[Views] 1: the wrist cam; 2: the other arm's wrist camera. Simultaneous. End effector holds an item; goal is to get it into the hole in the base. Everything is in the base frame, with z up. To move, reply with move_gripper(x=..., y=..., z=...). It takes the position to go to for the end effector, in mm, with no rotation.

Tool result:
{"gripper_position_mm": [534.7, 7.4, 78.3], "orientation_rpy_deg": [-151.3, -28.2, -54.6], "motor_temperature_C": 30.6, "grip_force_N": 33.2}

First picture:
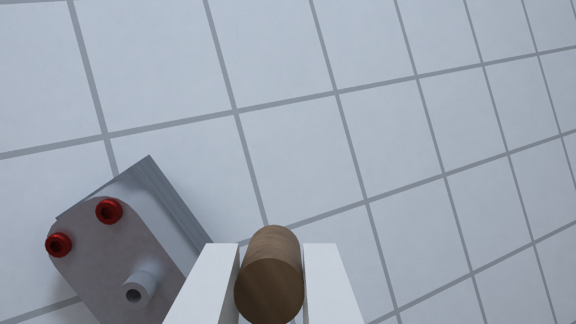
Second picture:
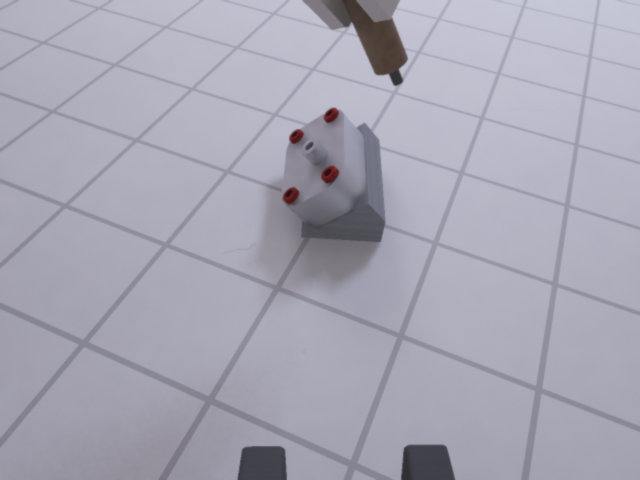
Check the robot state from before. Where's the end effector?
[534.7, 7.4, 78.3]

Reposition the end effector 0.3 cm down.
move_gripper(x=534.7, y=7.4, z=75.3)
